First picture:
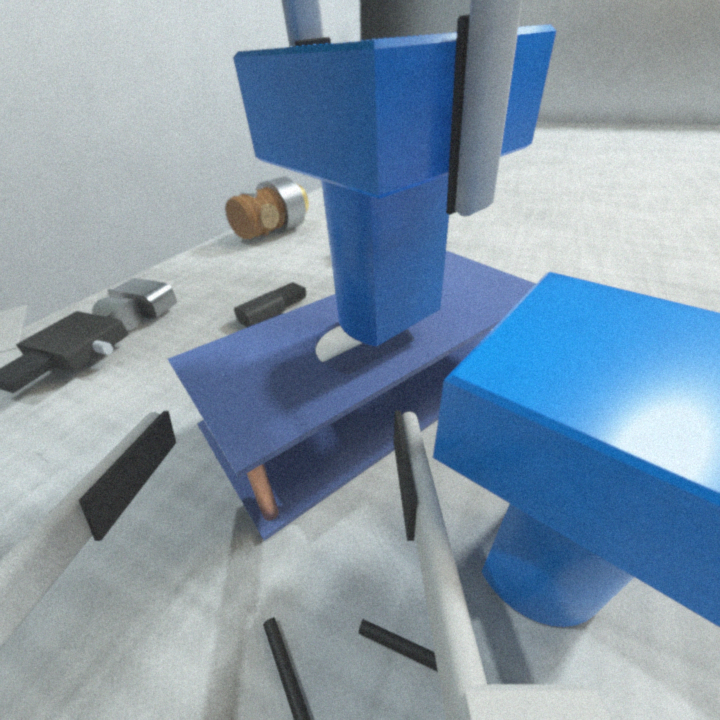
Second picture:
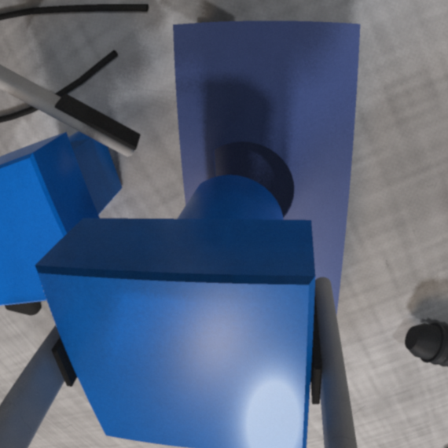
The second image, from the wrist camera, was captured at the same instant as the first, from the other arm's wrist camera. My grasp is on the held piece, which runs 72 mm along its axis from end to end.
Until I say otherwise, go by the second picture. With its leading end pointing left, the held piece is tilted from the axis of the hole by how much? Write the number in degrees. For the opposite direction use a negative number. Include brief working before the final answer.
Leading end at (232, 222)
50 mm back along its center line: (202, 313)
If it were straight, that would be at (207, 322)
The difference has a component of 7.0 px left
At about 4.22 px/mm, that's 7.0 / 4.22 = 1.7 mm
Its rear end leans asin(1.7 / 50) = 2° that way, so its leading end points right
So: -2

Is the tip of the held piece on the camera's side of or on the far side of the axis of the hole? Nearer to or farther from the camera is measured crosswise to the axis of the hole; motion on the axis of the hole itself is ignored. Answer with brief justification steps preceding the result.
The second picture: leading end at (232, 222), hole at (244, 189)
The first picture: leading end at (389, 316), hole at (365, 342)
Let g be the gap along the axis, d the offset away from the second picture's camera, and s the offset to the right in the second picture
s ≈ -1.0 mm
In the second picture it looks 11.9 mm out along the axis: 0.41 g + 0.91 d + 0.01 s = 11.9
In the first picture it looks 8.7 mm out along the axis: 0.81 g + 0.22 d + 0.54 s = 8.7
Solving: g = 8.9 mm, d = 9.1 mm
So: far side

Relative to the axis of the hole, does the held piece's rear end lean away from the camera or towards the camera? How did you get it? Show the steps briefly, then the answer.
Leading end at (232, 222)
50 mm back along its center line: (202, 313)
If it were straight, that would be at (207, 322)
The difference has a component of 7.5 px towards the camera
At about 3.03 px/mm, that's 7.5 / 3.03 = 2.5 mm
Its rear end leans asin(2.5 / 50) = 3° that way, so its leading end points away from the camera
So: towards

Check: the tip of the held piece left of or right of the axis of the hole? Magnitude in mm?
1.0 mm left

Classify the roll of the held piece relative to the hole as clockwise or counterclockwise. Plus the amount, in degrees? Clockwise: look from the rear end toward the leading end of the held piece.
1 deg counterclockwise

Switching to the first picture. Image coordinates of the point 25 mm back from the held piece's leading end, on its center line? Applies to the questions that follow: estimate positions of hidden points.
(388, 247)

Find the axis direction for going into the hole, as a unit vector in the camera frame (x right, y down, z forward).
[0.03, 0.78, 0.62]

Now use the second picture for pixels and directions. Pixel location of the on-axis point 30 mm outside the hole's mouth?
(233, 232)

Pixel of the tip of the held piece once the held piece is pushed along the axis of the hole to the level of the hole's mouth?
(235, 211)

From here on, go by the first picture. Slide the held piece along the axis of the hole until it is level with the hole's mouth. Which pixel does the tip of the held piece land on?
(389, 338)

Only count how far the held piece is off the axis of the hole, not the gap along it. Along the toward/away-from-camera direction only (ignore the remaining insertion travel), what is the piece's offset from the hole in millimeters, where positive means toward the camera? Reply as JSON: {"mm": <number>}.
{"mm": -2.8}

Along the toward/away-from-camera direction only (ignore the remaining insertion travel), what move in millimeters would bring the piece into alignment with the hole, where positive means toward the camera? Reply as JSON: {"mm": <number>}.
{"mm": 2.8}

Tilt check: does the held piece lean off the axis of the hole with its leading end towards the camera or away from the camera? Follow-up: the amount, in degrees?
3 deg away

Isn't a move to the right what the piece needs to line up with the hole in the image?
No
